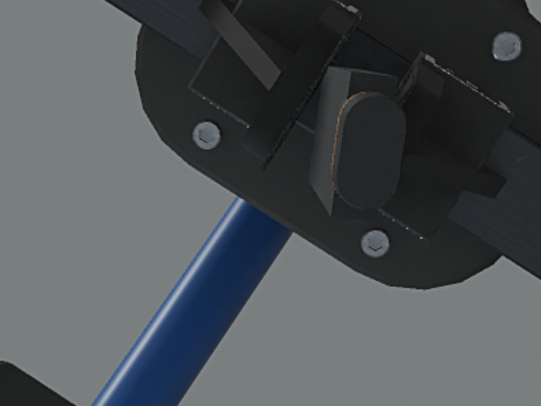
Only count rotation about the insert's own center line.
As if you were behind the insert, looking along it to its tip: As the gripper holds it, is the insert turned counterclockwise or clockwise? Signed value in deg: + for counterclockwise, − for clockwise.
-25
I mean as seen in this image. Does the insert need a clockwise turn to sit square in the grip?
Yes
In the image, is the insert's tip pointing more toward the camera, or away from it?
Toward
